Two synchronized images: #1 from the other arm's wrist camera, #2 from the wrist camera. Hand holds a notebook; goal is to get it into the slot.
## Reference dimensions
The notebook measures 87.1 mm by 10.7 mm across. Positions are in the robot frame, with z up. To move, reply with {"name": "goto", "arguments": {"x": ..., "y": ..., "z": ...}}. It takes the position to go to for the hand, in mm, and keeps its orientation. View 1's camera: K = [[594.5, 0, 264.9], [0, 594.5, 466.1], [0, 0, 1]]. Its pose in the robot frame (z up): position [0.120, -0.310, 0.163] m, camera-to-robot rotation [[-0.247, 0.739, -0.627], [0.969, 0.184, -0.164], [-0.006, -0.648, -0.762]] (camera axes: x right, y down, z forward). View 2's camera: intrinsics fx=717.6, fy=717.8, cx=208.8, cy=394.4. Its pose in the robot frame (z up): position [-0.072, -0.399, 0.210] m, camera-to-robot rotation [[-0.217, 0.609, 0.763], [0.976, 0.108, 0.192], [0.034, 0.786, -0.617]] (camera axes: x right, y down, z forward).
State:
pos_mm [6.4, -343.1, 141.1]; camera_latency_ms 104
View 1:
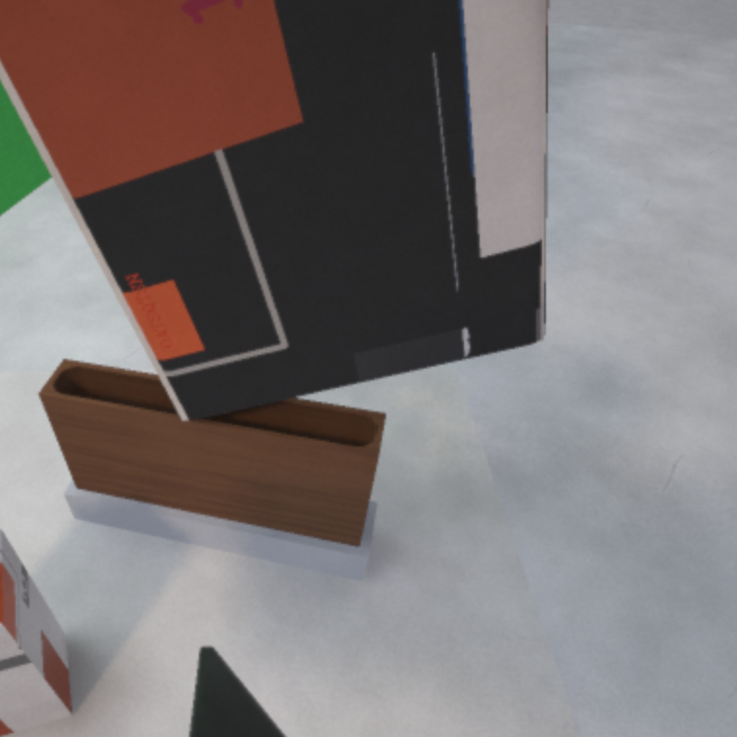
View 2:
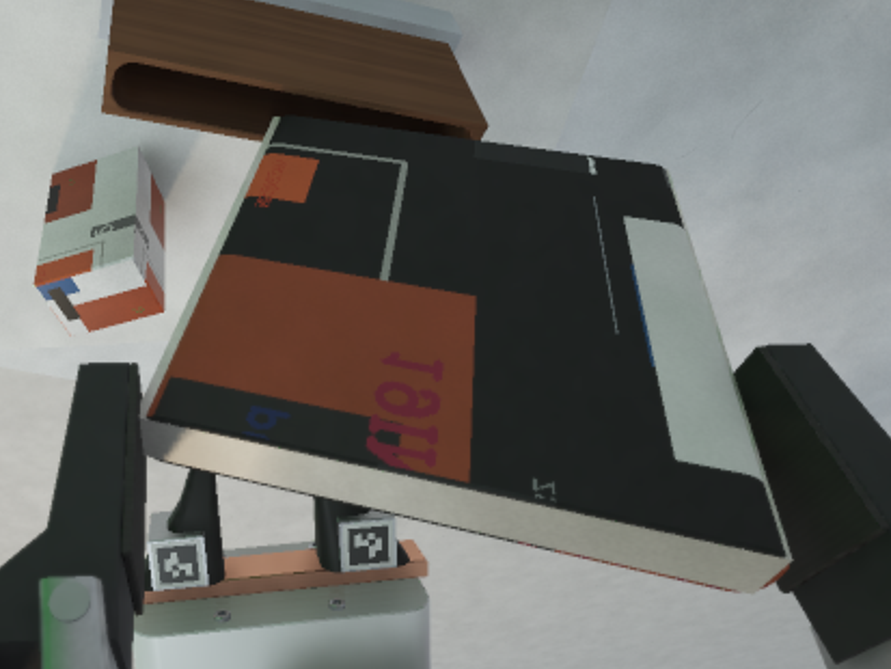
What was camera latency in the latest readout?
104 ms
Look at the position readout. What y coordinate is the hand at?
-343.1 mm
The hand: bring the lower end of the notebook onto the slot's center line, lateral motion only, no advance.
{"name": "goto", "arguments": {"x": 11.5, "y": -378.5, "z": 141.1}}
